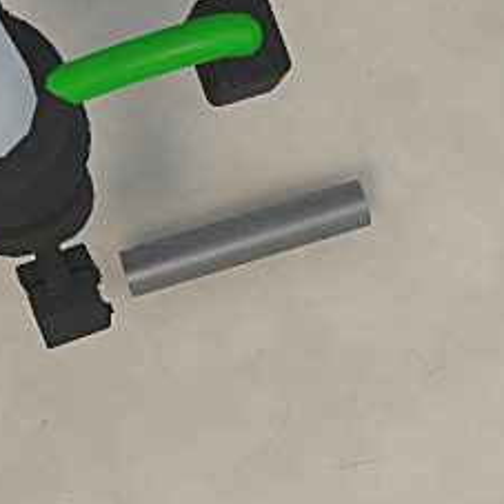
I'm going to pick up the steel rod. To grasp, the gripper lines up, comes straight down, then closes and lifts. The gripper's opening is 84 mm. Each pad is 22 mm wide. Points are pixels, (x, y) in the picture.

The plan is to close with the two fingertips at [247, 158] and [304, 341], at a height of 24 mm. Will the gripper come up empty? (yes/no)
yes
